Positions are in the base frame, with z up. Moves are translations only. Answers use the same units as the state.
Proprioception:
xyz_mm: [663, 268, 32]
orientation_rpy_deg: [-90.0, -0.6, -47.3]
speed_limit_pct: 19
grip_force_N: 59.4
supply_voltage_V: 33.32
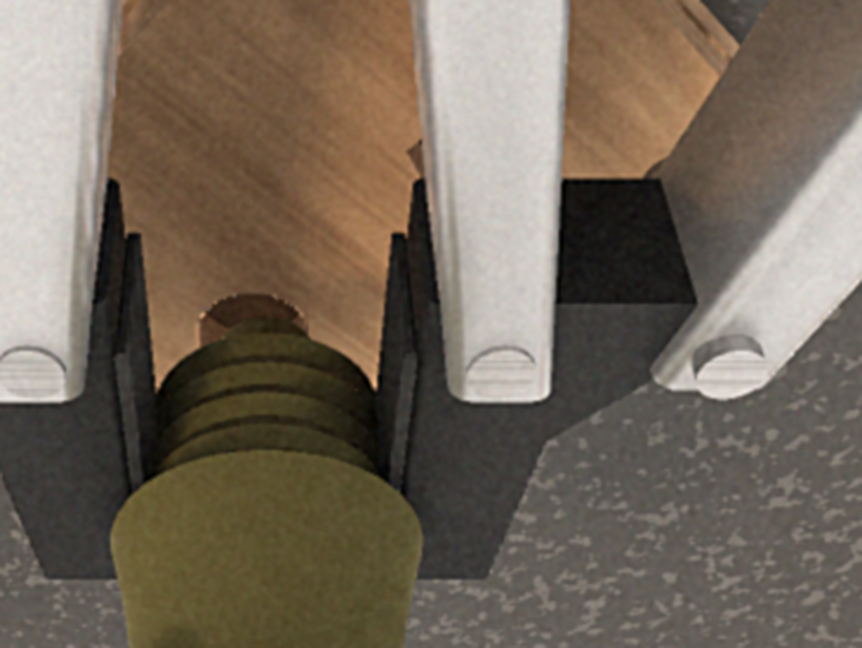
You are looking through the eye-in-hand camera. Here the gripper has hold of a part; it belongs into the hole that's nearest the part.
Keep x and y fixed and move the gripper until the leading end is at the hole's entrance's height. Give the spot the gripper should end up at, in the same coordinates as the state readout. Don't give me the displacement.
[663, 268, 26]
